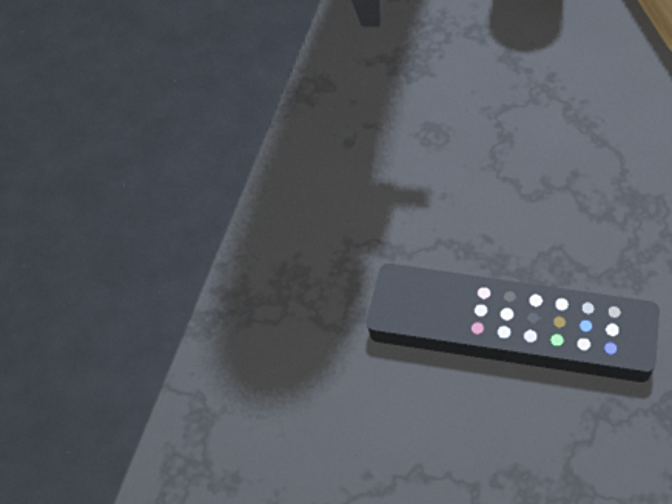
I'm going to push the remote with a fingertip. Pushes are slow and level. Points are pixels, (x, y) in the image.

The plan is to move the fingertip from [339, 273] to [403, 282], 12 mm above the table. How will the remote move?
It slides along with almost no turn.
